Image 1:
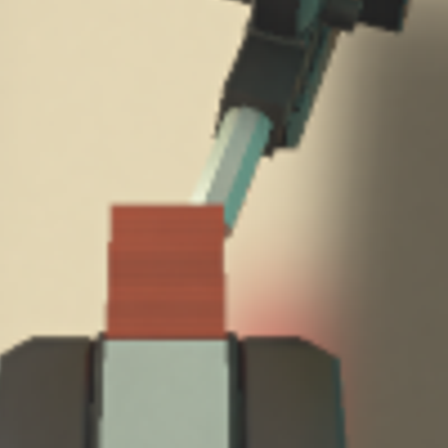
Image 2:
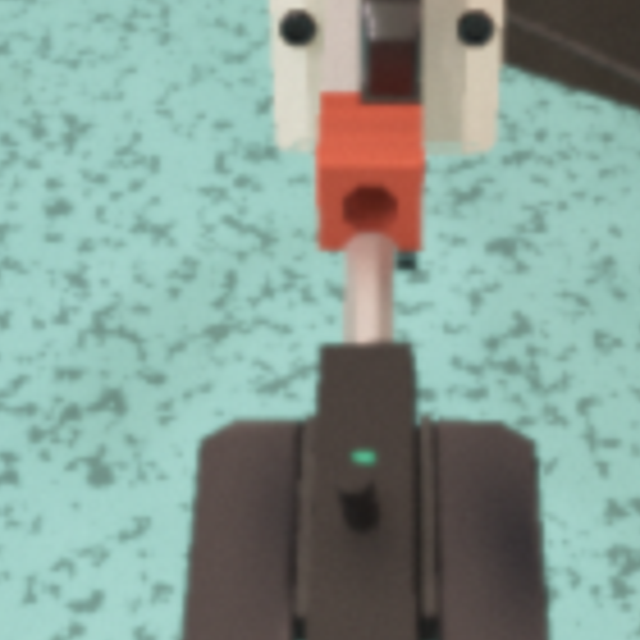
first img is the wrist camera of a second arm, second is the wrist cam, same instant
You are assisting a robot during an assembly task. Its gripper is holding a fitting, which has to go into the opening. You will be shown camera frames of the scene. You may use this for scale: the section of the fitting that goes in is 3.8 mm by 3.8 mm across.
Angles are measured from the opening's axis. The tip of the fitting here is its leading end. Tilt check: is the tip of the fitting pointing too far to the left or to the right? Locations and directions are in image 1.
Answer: left
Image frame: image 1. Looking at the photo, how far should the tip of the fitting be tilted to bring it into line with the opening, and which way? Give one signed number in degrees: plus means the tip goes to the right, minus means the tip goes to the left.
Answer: 19°
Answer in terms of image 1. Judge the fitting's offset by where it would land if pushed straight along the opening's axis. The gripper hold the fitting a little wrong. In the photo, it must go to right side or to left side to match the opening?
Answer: Left side
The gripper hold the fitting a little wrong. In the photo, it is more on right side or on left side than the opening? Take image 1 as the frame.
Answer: Right side
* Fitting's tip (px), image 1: (207, 226)
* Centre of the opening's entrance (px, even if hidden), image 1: (167, 233)
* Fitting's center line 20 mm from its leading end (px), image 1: (279, 46)
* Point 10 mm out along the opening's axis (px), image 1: (167, 133)
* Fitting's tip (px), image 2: (370, 247)
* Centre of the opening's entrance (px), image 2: (369, 209)
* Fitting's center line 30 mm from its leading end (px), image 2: (365, 601)
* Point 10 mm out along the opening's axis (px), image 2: (369, 281)
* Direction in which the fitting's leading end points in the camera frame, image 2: [0.01, -0.79, 0.61]
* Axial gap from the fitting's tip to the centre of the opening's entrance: 0.7 mm
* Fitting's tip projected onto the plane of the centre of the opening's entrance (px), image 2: (370, 242)
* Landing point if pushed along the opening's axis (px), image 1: (207, 233)
